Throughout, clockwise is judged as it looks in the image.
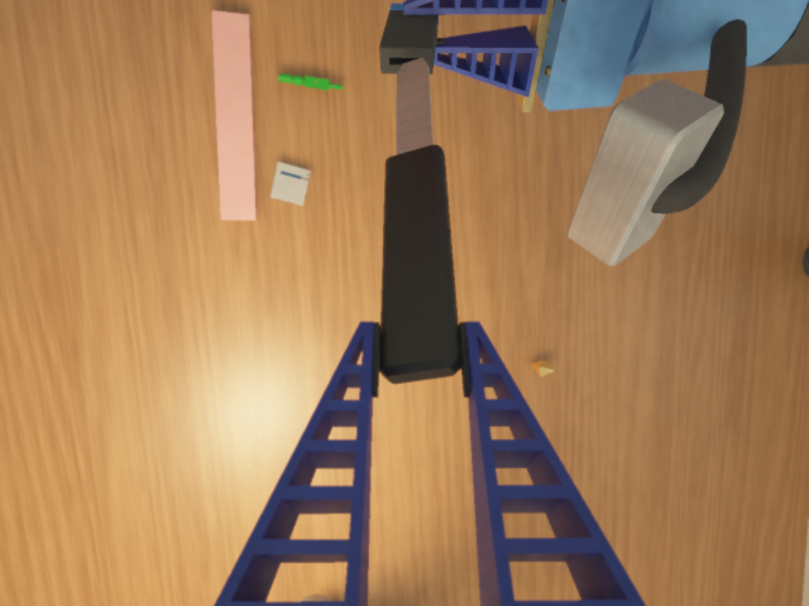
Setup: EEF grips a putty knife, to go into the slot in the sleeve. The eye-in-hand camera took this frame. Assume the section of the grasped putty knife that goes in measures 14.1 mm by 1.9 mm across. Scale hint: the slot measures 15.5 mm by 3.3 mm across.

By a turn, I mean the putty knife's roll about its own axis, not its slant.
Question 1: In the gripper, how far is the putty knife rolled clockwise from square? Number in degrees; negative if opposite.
-19
